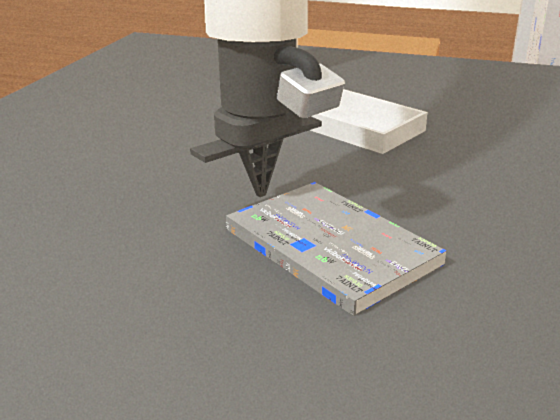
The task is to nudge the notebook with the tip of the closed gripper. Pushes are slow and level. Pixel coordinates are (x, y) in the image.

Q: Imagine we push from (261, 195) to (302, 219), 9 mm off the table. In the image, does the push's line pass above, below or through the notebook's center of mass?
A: Through it

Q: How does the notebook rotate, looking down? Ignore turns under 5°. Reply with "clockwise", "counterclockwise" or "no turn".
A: no turn
